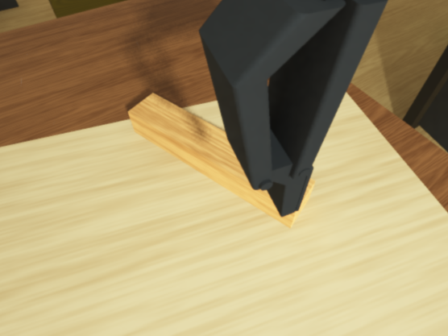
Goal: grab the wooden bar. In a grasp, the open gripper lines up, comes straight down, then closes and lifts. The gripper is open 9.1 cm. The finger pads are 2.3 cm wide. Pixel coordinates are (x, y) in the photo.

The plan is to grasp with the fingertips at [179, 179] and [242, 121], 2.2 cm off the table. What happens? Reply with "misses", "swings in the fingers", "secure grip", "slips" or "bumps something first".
secure grip
